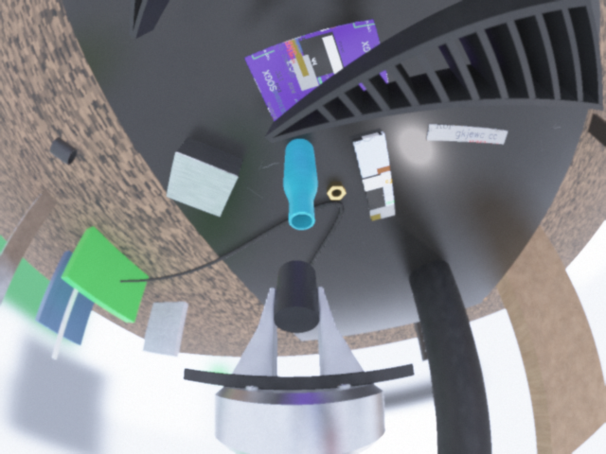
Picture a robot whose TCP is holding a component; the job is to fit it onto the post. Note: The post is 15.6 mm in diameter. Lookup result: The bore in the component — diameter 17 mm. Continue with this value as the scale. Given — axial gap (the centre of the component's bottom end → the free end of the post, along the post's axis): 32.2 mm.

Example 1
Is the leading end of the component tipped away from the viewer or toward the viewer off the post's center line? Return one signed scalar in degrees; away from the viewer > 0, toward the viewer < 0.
+17
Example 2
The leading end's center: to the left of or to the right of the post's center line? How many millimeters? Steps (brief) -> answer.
Leading end at [296, 274], post at [301, 221]
Gap along the axis ≈ 32.2 mm
Pushed straight on, it lands at [296, 230]
Its miss has a component of 5.7 px to the left
Scale that way ≈ 1.62 px/mm
Offset = 5.7 / 1.62 = 3.5 mm
Final answer: left, 3.5 mm
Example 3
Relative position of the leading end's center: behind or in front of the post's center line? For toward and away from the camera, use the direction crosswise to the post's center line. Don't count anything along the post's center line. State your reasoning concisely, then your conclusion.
Leading end at [296, 274], post at [301, 221]
Gap along the axis ≈ 32.2 mm
Pushed straight on, it lands at [296, 230]
Its miss has a component of 8.6 px away from the viewer
Scale that way ≈ 1.1 px/mm
Offset = 8.6 / 1.1 = 7.8 mm
Final answer: behind
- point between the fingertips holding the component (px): [296, 290]
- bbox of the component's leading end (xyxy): [277, 259, 315, 287]
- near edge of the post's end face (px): [301, 212]
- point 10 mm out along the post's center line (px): [302, 234]
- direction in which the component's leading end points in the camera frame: [-0.01, -0.51, 0.86]
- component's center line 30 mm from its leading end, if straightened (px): [297, 327]
